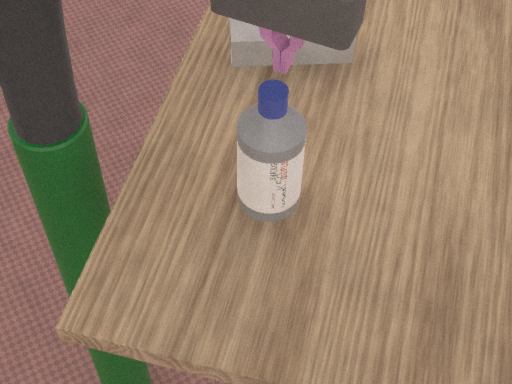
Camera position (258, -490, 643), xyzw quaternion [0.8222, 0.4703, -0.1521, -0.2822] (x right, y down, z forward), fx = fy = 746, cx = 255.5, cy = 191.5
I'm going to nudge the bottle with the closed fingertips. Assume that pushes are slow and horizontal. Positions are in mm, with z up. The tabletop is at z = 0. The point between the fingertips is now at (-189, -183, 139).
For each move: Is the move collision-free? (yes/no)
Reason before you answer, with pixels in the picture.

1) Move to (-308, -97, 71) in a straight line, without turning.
Path of the gripper's tip: (283, 65) to (289, 22)
Height above the table: 139 mm to 71 mm
Nothing is in the way.
Answer: yes
